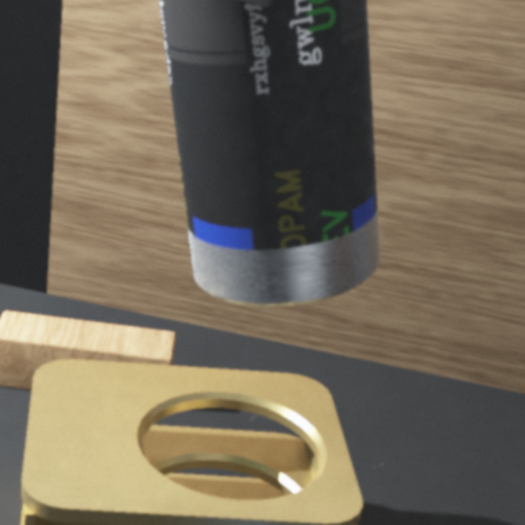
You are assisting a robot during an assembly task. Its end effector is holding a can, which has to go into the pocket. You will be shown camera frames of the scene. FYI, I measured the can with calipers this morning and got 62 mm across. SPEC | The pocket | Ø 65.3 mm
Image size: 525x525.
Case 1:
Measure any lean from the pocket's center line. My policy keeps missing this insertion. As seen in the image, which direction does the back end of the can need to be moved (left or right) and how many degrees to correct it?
Right, 13 degrees
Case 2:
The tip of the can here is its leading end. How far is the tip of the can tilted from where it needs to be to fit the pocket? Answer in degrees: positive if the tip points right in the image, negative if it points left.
+13°
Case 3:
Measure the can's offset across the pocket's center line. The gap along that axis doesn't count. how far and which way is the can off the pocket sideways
9 mm right
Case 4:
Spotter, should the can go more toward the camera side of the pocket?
Yes
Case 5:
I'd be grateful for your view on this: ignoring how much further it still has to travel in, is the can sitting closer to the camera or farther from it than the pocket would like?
farther
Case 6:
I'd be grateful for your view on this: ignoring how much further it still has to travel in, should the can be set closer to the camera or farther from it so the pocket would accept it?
closer
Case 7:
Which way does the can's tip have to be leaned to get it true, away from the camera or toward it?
Away
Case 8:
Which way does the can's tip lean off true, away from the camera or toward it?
Toward
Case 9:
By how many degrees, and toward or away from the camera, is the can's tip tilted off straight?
2 degrees, toward the camera.
